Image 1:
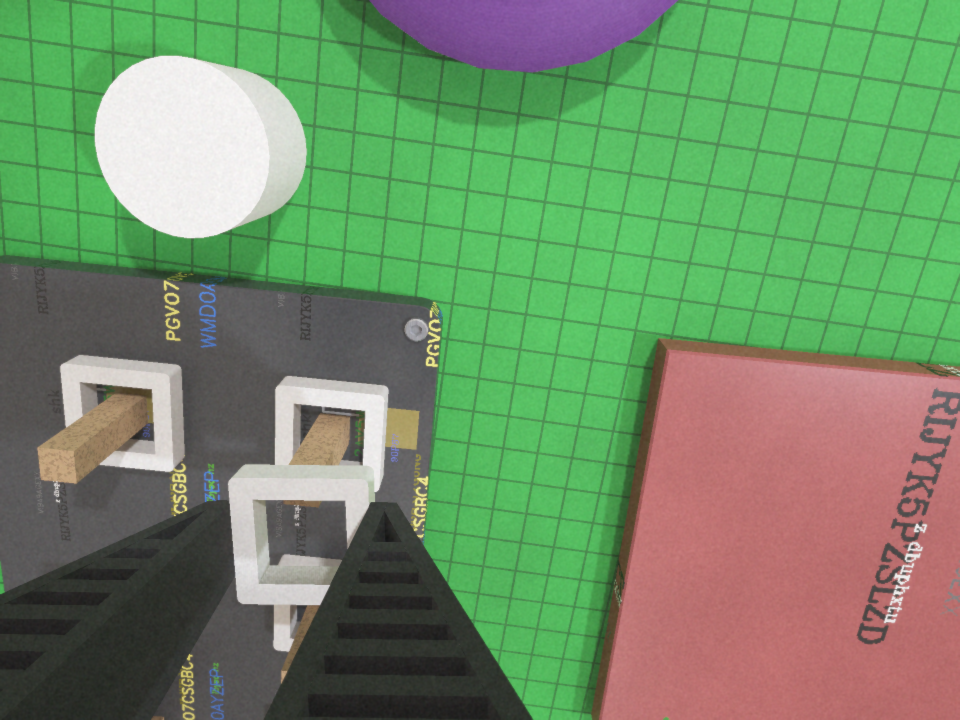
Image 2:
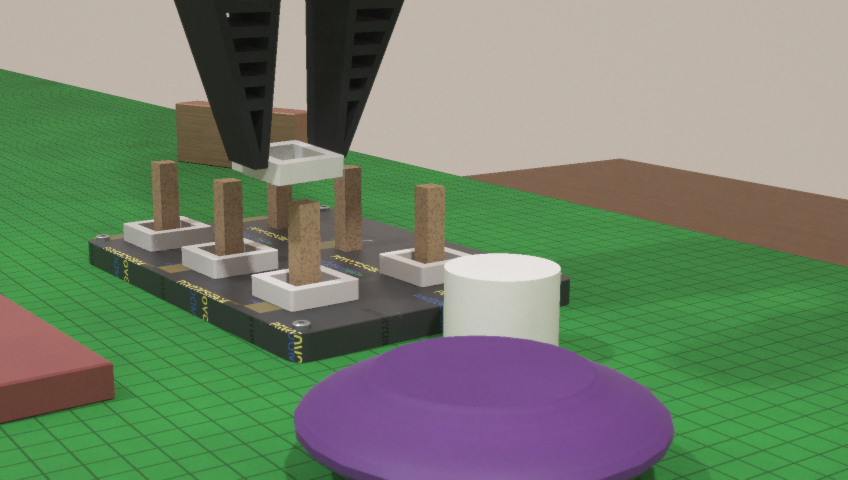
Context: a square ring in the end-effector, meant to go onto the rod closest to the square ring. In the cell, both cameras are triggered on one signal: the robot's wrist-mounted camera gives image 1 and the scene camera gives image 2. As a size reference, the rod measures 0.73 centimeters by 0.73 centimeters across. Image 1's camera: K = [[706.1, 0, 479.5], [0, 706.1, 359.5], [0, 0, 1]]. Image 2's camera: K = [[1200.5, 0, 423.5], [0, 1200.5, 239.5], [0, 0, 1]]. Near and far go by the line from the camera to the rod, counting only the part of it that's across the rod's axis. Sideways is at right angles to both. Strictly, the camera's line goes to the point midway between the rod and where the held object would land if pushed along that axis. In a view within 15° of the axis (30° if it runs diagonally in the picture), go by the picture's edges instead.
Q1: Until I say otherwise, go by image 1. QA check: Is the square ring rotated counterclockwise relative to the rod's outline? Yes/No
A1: Yes
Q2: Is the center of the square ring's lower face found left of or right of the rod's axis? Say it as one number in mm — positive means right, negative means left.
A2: 4.8
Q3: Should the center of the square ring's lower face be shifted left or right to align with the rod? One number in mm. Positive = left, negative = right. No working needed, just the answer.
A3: 4.8
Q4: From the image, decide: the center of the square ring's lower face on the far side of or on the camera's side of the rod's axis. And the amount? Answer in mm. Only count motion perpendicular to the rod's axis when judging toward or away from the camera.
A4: far side, 0.5 mm
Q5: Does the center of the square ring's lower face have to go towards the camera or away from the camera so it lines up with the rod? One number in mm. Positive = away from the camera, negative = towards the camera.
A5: -0.5
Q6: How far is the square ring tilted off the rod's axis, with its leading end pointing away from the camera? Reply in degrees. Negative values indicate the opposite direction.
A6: 5
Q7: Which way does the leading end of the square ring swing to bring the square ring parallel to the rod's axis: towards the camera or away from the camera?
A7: towards
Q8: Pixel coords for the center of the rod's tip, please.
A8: (301,489)
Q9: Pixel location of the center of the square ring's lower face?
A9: (310,526)
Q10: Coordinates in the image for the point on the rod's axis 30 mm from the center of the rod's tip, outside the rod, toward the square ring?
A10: (252,579)
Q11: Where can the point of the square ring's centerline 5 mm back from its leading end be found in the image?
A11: (303,538)
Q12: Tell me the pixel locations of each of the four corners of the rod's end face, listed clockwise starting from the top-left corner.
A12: (283,472), (319,475), (318,507), (283,504)
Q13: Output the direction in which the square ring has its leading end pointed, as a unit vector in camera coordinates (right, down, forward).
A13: [0.02, -0.22, 0.97]
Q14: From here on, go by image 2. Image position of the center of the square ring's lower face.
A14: (287,173)
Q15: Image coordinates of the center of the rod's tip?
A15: (303,202)
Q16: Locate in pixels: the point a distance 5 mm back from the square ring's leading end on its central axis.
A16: (287,157)
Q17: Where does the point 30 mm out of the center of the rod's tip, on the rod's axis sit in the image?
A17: (301,106)
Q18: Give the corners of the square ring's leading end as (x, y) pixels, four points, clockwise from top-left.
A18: (230,169), (295,160), (344,177), (278,187)
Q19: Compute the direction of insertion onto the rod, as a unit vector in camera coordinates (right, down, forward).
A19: [0.00, 0.98, 0.22]
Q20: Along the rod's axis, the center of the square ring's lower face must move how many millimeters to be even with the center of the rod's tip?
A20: 9.3 mm
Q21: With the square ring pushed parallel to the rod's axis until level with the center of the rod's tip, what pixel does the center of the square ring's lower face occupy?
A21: (287,202)
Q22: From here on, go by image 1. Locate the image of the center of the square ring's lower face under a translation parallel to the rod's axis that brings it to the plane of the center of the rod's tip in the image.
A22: (322,502)
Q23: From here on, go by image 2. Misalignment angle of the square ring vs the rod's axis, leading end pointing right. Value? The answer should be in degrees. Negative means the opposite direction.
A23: -3
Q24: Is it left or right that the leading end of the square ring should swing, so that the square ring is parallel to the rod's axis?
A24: right
